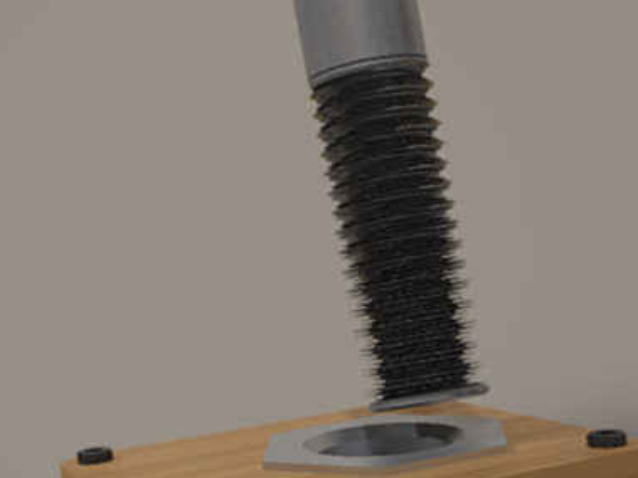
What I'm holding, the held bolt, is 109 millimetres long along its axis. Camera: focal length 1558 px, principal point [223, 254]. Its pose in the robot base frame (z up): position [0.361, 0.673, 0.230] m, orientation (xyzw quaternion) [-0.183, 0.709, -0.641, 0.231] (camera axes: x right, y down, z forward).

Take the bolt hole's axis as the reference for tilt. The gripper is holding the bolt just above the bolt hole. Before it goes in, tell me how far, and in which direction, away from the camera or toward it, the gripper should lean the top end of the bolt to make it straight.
9 degrees, toward the camera
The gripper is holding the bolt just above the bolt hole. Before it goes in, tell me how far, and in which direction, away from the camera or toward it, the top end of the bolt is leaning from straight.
9 degrees, away from the camera
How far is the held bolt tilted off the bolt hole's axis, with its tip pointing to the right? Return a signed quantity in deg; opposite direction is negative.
5
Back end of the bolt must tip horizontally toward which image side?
Right
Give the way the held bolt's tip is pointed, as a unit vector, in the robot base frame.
[-0.16, 0.09, -0.98]
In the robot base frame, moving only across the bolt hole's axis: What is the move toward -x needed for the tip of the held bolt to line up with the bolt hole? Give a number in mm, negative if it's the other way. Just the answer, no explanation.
-4.8
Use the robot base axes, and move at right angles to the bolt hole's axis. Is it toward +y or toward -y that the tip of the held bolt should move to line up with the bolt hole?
+y
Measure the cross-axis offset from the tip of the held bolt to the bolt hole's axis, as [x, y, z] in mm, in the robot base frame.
[4.8, 6.8, 0.0]
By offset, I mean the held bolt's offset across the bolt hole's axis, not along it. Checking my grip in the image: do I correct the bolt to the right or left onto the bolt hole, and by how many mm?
Left, 7.5 mm
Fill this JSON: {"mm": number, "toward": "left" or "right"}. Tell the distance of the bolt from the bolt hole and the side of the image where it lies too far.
{"mm": 7.5, "toward": "right"}
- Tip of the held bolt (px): [429, 403]
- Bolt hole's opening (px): [383, 438]
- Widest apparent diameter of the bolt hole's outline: 138 px
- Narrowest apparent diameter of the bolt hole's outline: 27 px
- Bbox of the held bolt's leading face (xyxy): [372, 393, 486, 413]
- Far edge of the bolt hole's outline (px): [383, 425]
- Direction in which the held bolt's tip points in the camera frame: [0.17, 0.98, -0.09]
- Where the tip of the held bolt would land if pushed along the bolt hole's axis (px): [431, 430]
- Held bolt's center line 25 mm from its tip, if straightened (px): [415, 243]
